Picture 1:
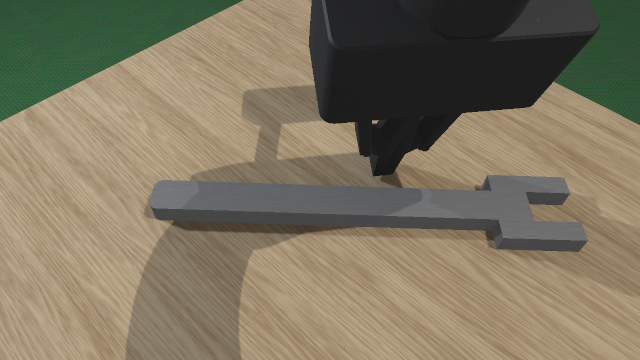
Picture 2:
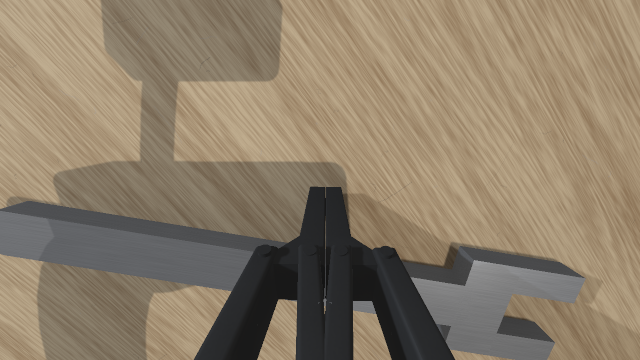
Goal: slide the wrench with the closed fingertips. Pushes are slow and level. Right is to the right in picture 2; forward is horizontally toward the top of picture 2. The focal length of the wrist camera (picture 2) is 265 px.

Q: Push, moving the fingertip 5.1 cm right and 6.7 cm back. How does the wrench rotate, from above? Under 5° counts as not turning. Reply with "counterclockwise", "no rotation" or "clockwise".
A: clockwise
